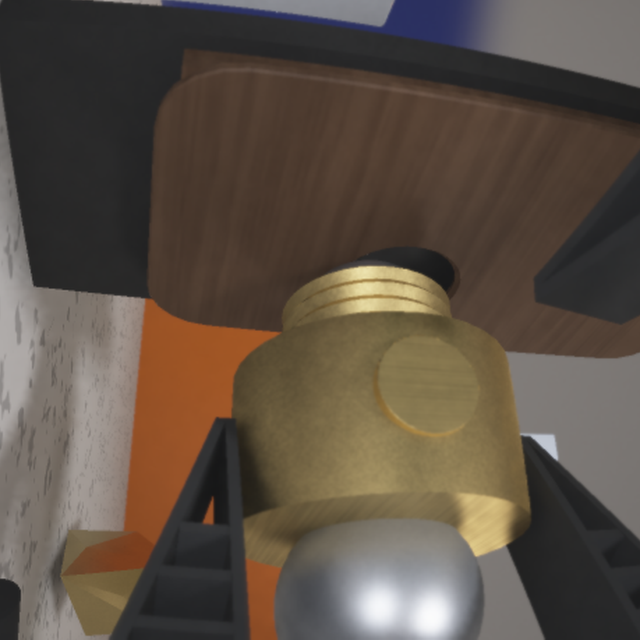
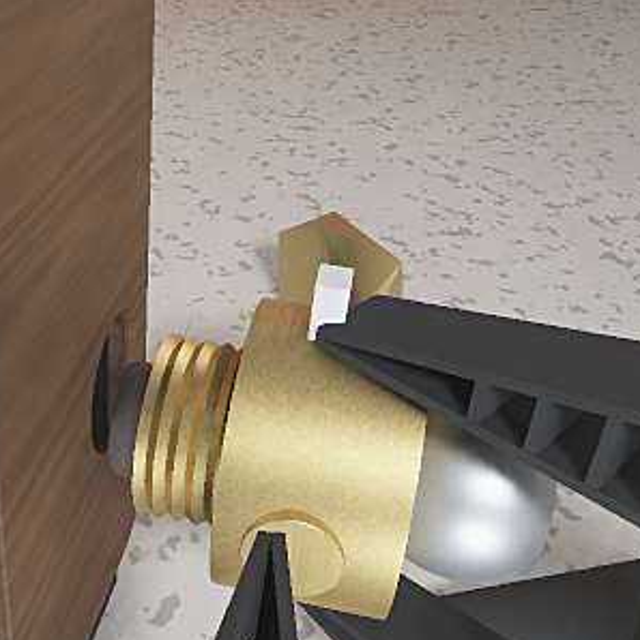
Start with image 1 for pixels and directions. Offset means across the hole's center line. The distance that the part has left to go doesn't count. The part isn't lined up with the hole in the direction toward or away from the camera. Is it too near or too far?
Too near

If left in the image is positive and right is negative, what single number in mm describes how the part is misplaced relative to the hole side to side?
+6.6 mm

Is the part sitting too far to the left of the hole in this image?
Yes

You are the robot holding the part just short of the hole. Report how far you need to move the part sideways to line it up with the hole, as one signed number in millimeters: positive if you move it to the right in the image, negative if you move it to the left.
+6.6 mm
